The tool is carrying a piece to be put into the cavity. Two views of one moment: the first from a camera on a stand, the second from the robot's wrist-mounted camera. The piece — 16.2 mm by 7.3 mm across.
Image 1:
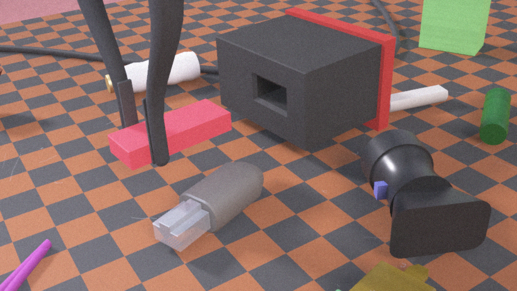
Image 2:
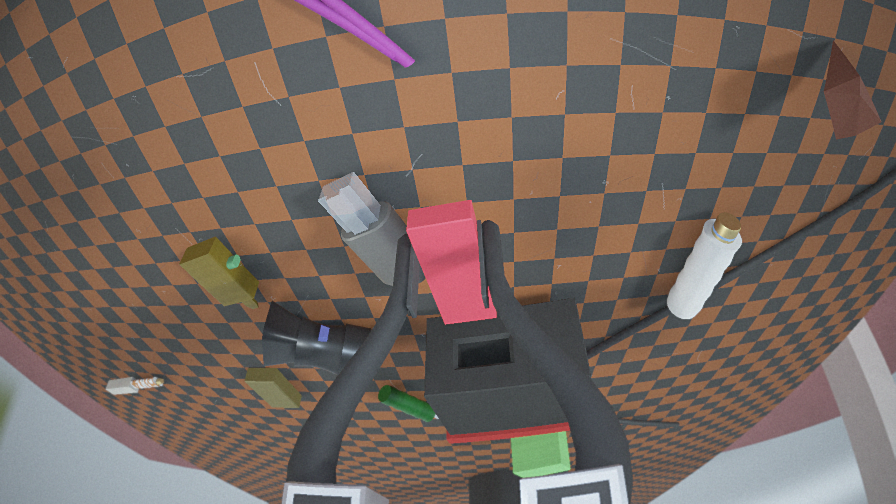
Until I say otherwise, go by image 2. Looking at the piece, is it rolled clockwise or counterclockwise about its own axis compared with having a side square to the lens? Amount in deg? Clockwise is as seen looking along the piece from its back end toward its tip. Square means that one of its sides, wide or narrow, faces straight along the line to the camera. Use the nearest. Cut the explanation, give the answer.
Clockwise, 13°
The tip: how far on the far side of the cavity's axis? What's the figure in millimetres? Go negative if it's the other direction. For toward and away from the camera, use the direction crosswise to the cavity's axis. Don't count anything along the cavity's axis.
0.0
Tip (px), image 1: (219, 113)
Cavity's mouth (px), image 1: (269, 94)
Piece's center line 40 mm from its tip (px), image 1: (125, 150)
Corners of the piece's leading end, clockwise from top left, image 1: (206, 98), (231, 112), (232, 129), (208, 115)
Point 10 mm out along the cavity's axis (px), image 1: (249, 101)
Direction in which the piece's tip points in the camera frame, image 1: [0.78, -0.35, 0.52]
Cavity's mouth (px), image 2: (483, 350)
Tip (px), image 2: (470, 312)
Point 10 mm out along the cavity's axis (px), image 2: (478, 336)
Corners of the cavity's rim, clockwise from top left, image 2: (457, 342), (507, 335), (510, 359), (457, 365)
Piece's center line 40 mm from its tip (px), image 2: (441, 220)
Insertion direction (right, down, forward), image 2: [0.22, 0.66, 0.71]
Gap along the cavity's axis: 25.0 mm
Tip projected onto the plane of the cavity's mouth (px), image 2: (483, 350)
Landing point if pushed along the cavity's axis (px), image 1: (269, 94)
